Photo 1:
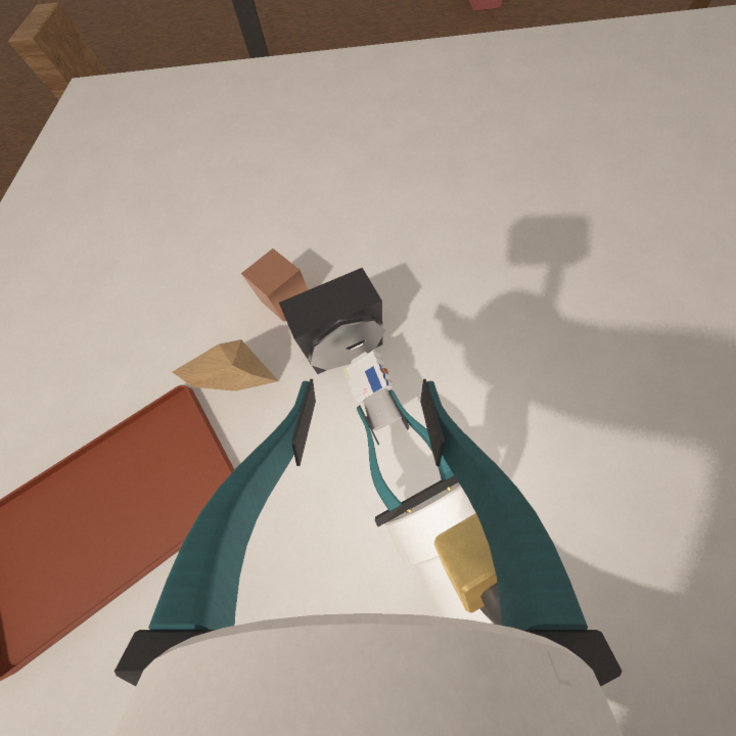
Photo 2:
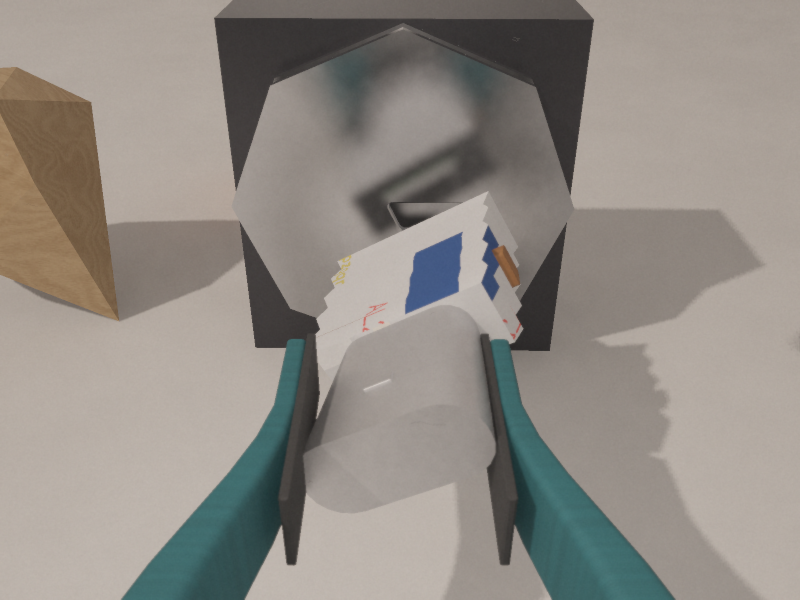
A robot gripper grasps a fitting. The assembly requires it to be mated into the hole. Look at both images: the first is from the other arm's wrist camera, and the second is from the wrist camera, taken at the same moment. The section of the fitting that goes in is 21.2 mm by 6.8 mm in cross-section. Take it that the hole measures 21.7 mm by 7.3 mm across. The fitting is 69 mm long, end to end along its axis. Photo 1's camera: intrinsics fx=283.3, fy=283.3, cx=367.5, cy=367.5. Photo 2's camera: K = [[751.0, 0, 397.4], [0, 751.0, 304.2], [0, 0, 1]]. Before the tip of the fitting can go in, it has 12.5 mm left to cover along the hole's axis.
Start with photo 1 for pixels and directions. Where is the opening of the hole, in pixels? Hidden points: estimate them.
(356, 345)

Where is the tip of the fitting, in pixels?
(359, 356)

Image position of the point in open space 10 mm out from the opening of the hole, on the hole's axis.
(360, 353)

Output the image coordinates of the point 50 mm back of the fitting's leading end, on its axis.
(378, 404)

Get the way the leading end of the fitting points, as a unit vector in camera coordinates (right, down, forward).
[-0.35, -0.86, 0.36]

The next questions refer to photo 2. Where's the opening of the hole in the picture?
(434, 217)

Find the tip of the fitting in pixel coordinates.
(427, 241)

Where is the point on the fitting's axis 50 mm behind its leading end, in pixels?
(406, 379)

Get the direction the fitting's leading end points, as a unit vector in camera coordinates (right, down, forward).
[0.11, -0.53, 0.84]

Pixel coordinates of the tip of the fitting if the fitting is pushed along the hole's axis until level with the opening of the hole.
(427, 217)

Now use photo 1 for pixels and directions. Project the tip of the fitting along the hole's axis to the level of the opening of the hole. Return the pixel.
(354, 346)

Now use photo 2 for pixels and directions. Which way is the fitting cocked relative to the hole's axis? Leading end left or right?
right

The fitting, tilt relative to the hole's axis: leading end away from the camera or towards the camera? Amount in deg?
away, 1°

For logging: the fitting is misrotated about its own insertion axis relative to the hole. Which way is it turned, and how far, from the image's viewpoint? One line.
counterclockwise 30 degrees

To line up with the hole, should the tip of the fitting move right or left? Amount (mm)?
right, 2 mm

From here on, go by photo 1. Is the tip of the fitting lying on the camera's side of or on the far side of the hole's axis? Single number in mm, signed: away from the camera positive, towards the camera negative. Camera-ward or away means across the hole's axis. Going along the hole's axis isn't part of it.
0
